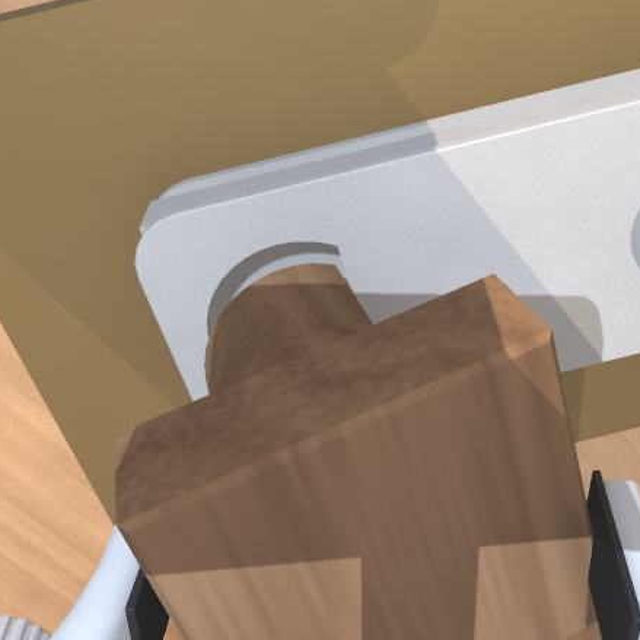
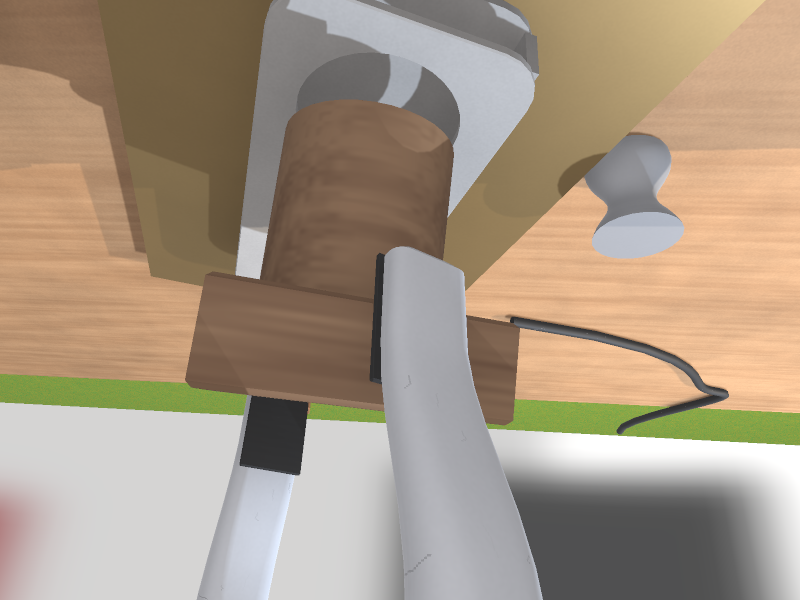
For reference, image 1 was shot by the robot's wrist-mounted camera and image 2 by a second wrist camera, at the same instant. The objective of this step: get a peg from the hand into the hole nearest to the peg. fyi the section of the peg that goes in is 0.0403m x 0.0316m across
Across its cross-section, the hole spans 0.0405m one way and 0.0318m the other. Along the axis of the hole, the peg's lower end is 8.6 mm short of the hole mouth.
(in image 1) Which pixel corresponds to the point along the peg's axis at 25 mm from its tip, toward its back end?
[337, 425]
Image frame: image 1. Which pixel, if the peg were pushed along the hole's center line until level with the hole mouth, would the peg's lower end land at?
[306, 329]
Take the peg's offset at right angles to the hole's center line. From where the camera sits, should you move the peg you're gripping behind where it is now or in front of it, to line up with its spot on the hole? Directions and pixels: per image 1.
In front
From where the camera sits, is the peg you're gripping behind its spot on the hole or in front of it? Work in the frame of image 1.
Behind
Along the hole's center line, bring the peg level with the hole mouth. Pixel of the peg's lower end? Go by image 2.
[373, 121]
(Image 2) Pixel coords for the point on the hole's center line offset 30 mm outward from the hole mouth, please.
[366, 224]
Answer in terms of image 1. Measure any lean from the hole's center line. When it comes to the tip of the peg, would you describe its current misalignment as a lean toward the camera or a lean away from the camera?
Away
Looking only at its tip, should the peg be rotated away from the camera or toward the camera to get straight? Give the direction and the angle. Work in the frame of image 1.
Toward the camera, 6°
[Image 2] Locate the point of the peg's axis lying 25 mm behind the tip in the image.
[356, 247]
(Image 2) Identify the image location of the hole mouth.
[377, 122]
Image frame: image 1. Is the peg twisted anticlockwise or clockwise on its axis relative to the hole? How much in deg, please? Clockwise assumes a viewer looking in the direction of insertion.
anticlockwise, 2°
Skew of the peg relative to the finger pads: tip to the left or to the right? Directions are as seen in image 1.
left
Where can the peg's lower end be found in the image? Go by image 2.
[370, 148]
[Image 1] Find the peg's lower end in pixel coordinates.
[306, 354]
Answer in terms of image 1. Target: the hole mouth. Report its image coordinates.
[304, 325]
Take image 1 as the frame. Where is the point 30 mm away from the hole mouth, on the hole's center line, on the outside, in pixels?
[303, 421]
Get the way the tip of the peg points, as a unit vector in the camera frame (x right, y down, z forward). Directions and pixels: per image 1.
[-0.34, -0.35, 0.87]
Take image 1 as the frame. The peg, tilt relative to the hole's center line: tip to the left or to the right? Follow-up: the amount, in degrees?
left, 13°
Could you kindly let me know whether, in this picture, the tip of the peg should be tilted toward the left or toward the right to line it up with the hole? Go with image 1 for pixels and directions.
The tip should be tilted toward the right.
